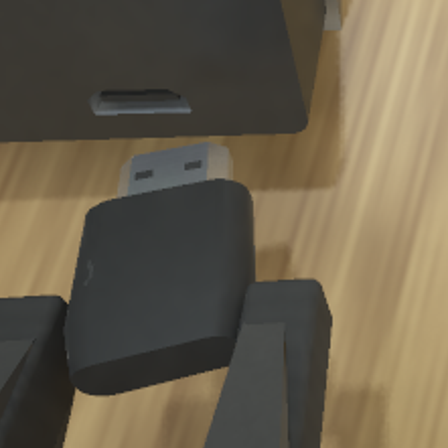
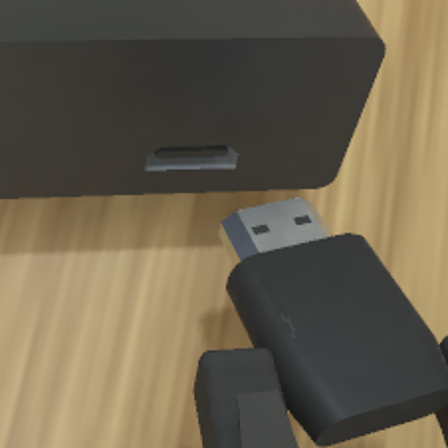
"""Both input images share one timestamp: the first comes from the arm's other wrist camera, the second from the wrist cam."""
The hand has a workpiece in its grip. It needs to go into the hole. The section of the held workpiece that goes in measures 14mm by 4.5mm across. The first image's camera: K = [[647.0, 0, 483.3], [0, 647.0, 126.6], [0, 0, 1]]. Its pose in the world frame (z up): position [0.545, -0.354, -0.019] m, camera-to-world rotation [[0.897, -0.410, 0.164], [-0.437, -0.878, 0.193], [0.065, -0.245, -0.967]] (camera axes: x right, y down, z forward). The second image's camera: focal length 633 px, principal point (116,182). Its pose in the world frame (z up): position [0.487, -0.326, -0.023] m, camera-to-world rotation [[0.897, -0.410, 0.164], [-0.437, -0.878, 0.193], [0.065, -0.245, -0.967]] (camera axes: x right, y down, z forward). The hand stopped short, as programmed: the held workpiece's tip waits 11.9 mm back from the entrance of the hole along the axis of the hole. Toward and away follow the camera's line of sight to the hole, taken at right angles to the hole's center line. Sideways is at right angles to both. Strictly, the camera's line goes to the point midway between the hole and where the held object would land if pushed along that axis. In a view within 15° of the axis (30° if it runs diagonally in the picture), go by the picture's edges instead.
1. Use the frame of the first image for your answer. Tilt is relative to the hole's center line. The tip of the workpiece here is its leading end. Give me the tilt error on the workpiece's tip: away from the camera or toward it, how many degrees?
Away from the camera, 6°
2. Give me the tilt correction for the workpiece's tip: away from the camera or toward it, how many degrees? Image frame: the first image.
Toward the camera, 6°
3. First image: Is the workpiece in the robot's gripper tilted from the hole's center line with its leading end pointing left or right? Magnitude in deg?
Left, 9°
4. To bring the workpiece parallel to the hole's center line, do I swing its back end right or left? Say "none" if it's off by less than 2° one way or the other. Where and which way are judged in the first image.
Left
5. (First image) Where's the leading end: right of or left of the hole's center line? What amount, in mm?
Right, 7 mm
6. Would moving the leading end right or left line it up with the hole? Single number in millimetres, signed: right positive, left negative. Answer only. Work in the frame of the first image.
-7
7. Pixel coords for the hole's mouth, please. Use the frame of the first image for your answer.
(138,101)
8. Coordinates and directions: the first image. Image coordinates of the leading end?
(176,158)
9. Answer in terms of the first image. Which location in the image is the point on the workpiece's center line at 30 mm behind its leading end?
(161,357)
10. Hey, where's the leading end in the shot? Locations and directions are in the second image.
(265,213)
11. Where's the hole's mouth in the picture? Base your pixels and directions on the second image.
(192,157)
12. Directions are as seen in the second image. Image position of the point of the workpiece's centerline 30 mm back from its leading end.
(381,409)
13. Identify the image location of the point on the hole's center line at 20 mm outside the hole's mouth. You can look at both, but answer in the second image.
(216,261)
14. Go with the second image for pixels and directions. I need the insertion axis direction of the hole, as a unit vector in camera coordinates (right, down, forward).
[-0.07, -0.71, 0.70]
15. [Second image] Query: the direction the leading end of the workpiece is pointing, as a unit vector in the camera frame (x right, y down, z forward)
[-0.27, -0.69, 0.68]
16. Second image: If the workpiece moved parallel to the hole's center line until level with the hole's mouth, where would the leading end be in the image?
(247,155)
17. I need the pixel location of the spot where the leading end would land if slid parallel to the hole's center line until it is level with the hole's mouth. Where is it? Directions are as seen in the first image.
(196,99)
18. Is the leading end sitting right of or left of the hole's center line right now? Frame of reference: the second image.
Right
